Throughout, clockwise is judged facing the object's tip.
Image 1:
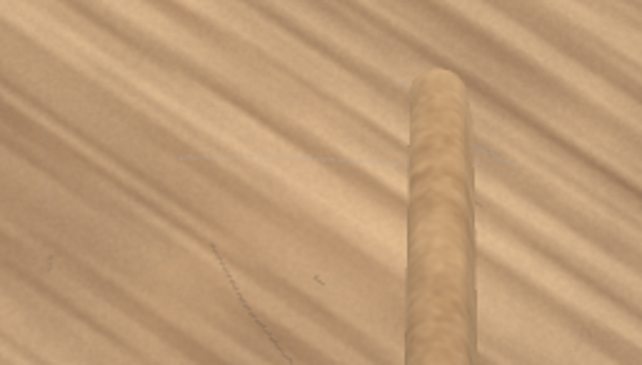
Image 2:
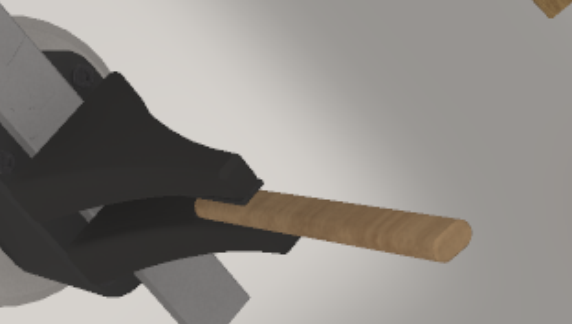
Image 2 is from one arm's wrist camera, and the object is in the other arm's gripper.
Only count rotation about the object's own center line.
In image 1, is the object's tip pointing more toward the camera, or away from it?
away
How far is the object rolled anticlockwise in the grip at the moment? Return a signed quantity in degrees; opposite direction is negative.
-11
